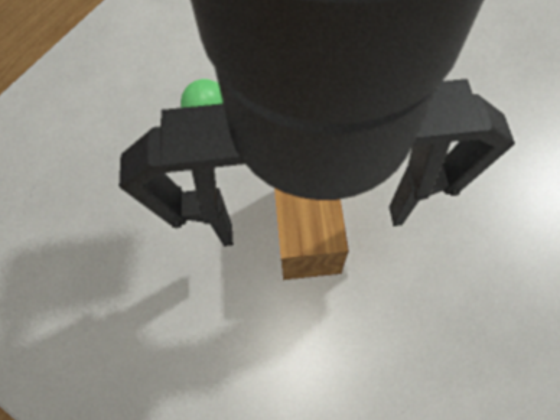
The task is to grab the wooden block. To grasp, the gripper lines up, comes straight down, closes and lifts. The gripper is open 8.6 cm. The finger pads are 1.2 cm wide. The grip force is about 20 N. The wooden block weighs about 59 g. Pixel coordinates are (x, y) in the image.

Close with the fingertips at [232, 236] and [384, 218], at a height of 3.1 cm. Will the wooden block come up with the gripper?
Yes.
